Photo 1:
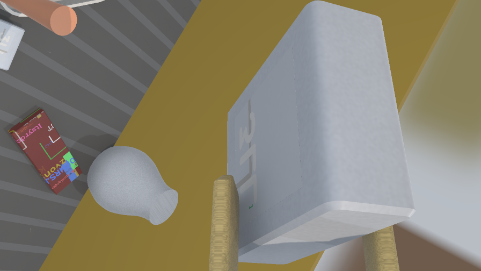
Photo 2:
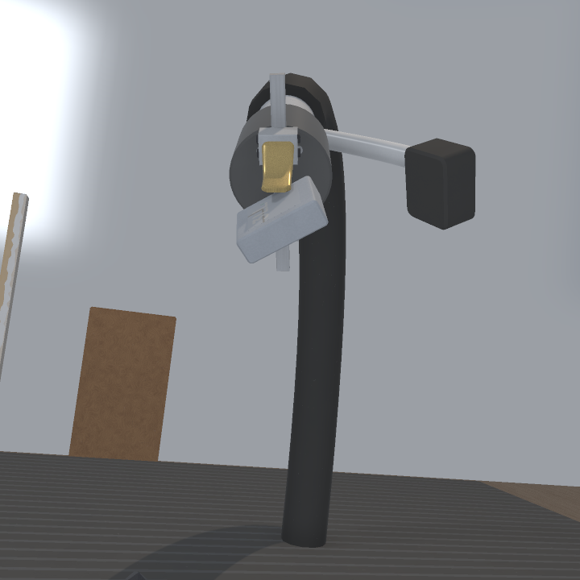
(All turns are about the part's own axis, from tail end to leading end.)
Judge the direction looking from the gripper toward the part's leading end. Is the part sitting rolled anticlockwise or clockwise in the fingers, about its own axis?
clockwise

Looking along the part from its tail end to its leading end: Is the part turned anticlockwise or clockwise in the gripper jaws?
clockwise

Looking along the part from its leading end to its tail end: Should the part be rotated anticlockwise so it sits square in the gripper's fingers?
no

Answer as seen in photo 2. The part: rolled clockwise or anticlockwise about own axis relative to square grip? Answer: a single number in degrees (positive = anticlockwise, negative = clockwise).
+27
